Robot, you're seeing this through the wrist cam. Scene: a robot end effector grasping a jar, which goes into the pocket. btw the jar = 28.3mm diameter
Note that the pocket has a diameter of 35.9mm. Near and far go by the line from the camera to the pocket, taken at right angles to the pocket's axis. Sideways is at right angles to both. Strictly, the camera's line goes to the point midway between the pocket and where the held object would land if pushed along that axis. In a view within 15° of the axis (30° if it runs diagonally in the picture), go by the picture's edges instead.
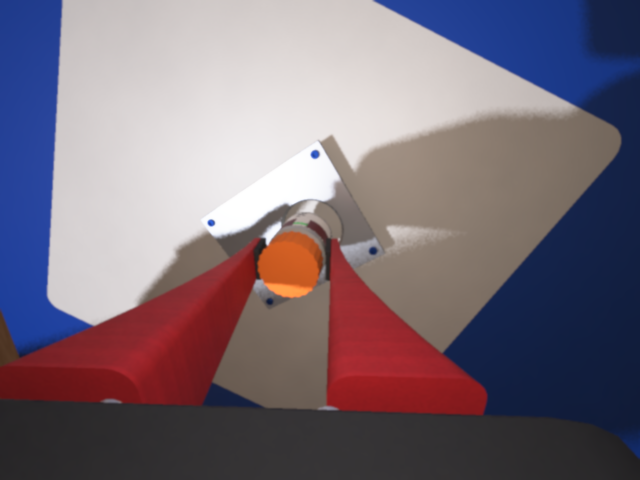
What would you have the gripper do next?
It's lined up and straight, so push it straight in.
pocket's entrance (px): (311, 230)
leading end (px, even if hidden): (307, 235)
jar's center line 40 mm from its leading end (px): (289, 267)
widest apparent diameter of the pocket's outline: 59 px
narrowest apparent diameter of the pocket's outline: 55 px
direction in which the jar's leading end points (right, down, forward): [0.16, -0.36, 0.92]
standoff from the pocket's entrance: 12.0 mm
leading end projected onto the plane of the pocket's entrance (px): (311, 228)
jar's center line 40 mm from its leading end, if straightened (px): (289, 267)
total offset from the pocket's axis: 1.3 mm
